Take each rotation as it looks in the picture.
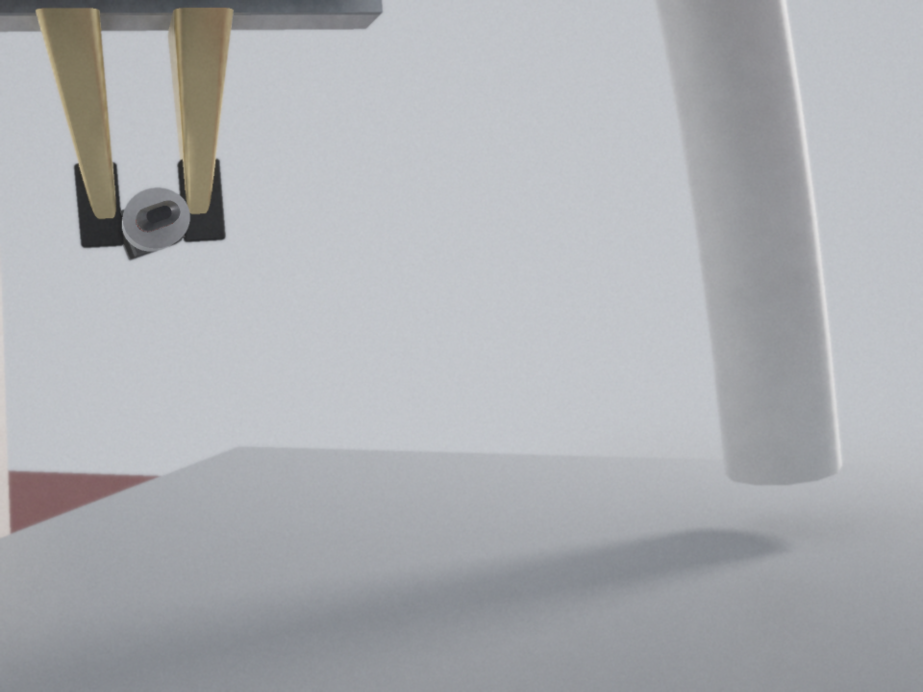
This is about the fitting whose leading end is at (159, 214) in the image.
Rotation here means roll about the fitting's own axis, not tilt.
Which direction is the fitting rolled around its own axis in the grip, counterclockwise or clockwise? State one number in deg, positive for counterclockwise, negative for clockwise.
17
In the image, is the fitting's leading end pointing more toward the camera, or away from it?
toward
